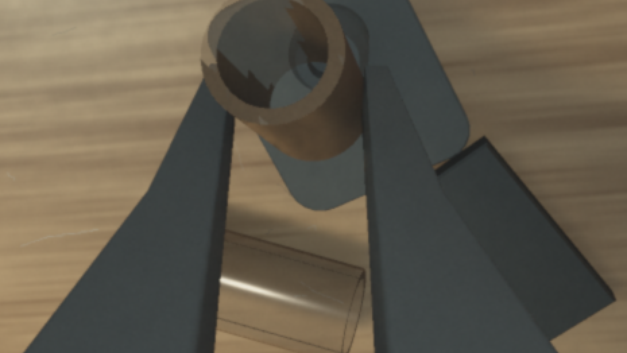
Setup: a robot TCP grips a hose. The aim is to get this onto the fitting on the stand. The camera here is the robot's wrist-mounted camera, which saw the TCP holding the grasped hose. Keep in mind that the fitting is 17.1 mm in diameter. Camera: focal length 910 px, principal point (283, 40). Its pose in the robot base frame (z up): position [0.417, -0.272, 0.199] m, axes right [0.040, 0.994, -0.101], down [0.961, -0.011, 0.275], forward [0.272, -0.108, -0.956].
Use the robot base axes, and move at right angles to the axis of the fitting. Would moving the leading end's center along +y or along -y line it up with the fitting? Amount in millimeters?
2 mm +y
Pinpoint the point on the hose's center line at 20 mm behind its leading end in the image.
(297, 84)
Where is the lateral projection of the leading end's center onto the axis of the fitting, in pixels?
(324, 76)
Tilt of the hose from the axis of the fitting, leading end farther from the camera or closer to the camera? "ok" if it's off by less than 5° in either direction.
Farther
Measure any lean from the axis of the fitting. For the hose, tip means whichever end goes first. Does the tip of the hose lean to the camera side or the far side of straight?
It leans to the far side, by 29°.
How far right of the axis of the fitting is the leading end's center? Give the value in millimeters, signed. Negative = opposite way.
-1
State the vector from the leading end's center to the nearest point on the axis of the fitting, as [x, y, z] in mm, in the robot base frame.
[-6.0, 2.4, 0.0]
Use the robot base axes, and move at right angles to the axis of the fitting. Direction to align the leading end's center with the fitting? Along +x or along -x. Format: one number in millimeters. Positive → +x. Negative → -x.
-6
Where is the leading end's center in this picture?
(313, 104)
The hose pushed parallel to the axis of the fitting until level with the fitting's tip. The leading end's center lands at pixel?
(316, 88)
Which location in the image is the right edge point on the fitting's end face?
(359, 66)
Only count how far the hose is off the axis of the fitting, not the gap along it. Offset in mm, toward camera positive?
-6 mm
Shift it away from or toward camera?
Toward
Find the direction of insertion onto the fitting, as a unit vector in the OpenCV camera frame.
[0.10, -0.27, 0.96]
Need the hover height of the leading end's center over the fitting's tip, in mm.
10
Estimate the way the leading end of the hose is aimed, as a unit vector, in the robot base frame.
[0.51, 0.07, -0.86]
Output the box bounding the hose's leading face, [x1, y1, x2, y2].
[258, 50, 370, 161]
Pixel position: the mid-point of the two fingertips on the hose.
(298, 90)
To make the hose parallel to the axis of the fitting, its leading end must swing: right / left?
Left
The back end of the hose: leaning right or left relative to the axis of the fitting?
Left
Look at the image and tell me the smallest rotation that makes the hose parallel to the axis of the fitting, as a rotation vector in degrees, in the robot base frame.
[-4, 31, 0]
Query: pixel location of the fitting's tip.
(327, 60)
